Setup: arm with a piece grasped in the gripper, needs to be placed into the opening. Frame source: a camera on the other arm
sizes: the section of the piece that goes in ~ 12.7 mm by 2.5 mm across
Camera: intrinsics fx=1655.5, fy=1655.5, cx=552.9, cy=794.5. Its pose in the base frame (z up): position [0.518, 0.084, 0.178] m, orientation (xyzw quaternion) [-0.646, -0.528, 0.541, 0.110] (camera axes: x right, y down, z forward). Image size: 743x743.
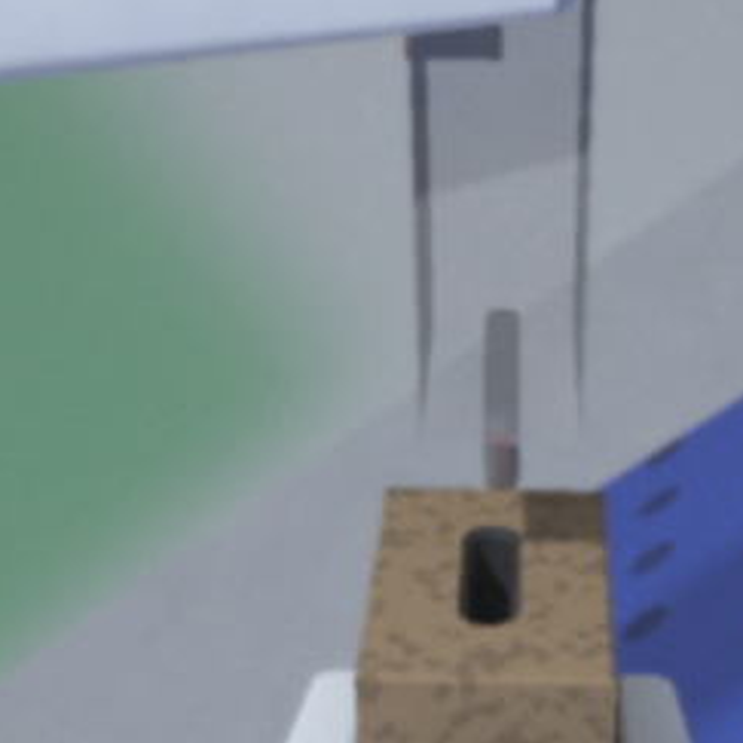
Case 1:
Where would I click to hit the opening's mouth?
(490, 573)
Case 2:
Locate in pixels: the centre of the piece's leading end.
(502, 453)
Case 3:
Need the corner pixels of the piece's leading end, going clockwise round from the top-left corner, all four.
(487, 419), (518, 420), (518, 490), (484, 490)
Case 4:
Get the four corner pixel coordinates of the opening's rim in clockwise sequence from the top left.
(471, 529), (514, 530), (511, 621), (464, 620)
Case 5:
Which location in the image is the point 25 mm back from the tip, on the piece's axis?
(502, 102)
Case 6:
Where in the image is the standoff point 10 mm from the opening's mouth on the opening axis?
(490, 447)
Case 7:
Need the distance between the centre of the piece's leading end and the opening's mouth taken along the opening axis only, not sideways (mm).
5.9 mm
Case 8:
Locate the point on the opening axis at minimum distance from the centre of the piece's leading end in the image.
(490, 501)
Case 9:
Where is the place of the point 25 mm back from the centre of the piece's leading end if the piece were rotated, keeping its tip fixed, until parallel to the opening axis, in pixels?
(502, 102)
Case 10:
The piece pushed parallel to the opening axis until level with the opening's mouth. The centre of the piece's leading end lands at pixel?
(502, 524)
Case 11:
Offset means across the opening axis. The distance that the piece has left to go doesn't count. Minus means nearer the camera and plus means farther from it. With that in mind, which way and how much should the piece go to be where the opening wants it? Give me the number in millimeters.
-7.5 mm
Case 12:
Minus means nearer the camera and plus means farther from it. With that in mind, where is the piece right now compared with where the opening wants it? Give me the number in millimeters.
+7.5 mm
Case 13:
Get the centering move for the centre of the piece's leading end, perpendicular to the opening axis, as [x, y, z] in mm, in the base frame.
[7.6, 0.1, -0.5]
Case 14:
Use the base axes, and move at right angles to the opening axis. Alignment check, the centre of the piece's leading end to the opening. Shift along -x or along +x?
+x
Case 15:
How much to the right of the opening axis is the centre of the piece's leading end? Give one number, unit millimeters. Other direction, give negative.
0.9
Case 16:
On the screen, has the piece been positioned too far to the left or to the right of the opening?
It has been positioned too far to the right.
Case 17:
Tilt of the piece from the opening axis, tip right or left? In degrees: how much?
0 degrees
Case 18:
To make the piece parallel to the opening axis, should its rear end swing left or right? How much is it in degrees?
0 degrees
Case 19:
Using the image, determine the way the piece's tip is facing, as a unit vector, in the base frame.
[-0.05, -0.61, -0.79]
